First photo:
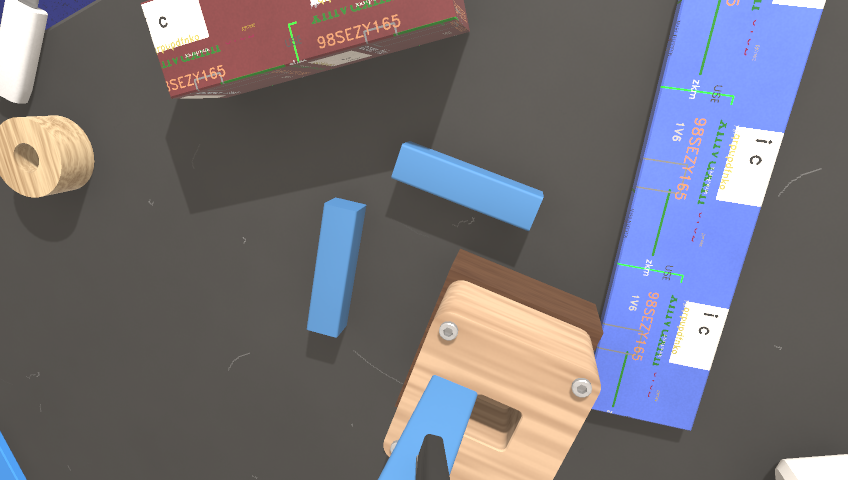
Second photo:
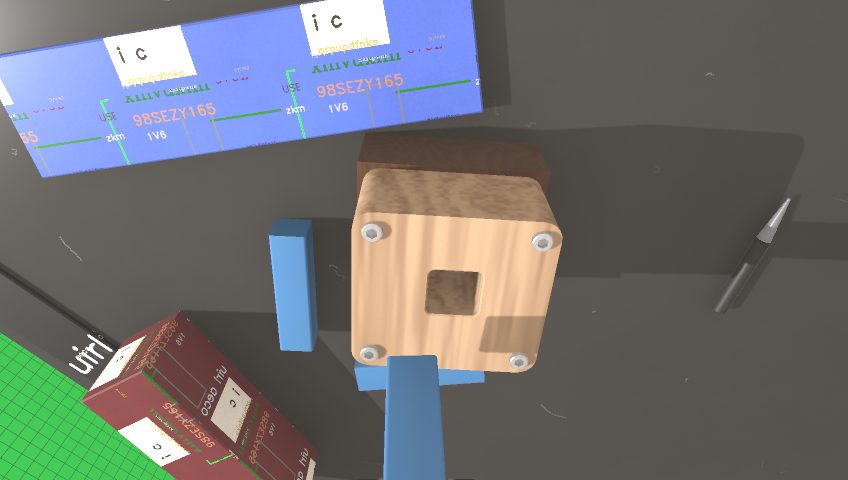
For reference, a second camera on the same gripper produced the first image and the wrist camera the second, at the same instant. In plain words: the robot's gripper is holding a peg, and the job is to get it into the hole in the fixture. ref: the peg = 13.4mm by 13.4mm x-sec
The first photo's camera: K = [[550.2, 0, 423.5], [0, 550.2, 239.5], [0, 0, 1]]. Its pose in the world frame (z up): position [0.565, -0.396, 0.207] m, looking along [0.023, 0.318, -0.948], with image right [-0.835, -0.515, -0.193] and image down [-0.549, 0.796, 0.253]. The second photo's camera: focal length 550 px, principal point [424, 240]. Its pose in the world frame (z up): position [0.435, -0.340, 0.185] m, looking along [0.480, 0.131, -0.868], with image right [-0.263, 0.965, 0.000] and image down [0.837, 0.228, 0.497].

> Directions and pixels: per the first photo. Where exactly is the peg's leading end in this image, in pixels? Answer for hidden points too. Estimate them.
[448, 402]
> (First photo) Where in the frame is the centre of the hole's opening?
[490, 423]
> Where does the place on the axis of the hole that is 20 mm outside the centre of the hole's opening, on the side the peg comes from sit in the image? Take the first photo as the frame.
[484, 464]
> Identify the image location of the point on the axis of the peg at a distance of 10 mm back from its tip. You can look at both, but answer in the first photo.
[439, 423]
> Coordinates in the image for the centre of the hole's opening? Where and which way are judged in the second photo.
[454, 294]
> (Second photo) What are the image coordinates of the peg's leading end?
[412, 372]
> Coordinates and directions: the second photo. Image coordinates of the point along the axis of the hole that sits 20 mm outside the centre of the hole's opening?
[458, 340]
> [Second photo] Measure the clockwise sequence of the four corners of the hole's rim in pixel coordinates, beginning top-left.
[429, 270], [484, 273], [477, 316], [425, 314]
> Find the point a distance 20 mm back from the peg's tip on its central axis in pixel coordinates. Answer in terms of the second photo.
[413, 435]
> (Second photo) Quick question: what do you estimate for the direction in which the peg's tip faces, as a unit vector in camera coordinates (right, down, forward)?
[-0.03, -0.56, 0.83]
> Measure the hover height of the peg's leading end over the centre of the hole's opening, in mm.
16
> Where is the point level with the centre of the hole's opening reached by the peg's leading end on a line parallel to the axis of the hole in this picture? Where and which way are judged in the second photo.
[413, 334]
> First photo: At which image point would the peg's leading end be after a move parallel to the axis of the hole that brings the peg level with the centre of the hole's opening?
[456, 374]
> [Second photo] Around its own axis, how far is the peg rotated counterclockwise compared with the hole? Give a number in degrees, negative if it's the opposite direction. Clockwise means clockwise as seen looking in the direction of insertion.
+4
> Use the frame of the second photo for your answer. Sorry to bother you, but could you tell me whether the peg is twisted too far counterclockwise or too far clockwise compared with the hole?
Counterclockwise
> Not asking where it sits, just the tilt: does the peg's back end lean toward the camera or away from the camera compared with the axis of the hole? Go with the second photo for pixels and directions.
Away
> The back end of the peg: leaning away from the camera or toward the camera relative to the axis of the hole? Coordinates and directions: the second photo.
Away
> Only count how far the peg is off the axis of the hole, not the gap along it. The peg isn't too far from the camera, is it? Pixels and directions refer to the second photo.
Yes, it is.
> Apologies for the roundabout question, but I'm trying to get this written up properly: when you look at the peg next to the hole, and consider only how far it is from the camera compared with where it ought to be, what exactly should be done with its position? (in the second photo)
Move it closer to the camera
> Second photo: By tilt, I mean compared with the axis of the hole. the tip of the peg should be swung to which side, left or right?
right
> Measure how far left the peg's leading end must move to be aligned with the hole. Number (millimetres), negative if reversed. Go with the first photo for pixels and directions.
-13
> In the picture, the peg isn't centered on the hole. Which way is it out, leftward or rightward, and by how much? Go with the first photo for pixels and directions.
Leftward, 13 mm
